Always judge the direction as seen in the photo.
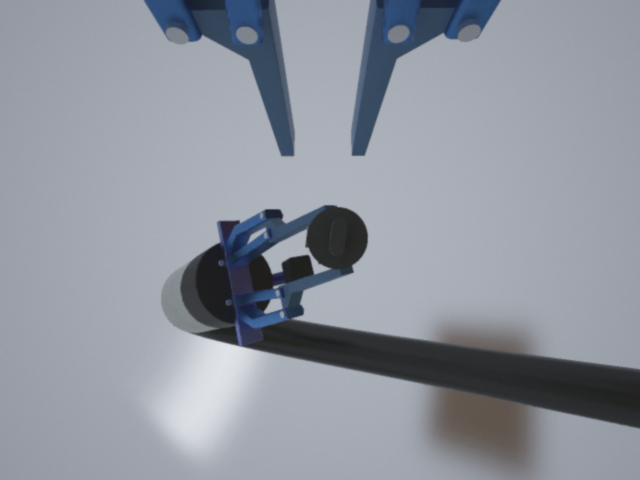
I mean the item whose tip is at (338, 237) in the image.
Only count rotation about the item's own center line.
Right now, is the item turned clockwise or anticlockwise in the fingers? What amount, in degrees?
clockwise, 20°
